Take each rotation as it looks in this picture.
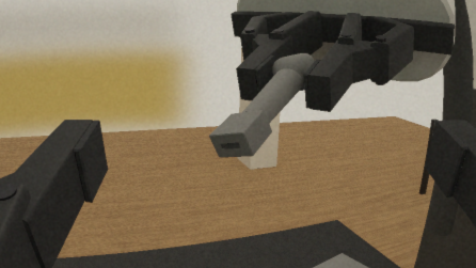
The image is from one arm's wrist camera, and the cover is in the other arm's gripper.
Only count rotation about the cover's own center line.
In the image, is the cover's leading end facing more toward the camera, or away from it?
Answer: toward
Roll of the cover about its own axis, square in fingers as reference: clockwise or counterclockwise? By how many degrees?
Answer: counterclockwise, 16°
